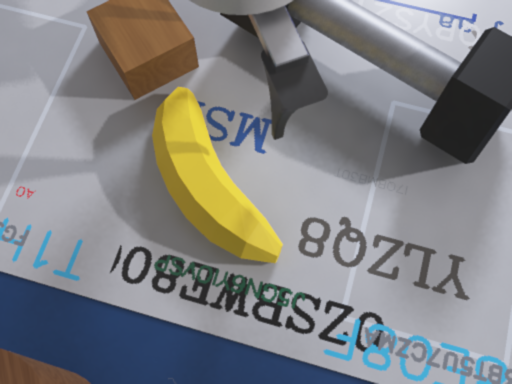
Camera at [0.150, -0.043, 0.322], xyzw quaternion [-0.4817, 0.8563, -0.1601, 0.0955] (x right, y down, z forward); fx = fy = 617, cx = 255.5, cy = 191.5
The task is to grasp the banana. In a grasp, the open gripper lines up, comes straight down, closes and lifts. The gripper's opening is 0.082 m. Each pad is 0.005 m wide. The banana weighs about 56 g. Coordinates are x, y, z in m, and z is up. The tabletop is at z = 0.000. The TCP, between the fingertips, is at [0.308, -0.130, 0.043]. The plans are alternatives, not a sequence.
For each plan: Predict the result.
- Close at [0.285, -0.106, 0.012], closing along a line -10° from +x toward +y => A finger hits the banana on the way in.
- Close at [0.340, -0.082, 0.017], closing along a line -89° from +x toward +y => The fingers miss it, and close on air.
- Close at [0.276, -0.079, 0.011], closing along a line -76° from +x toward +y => It's held firmly, and lifts cleanly.
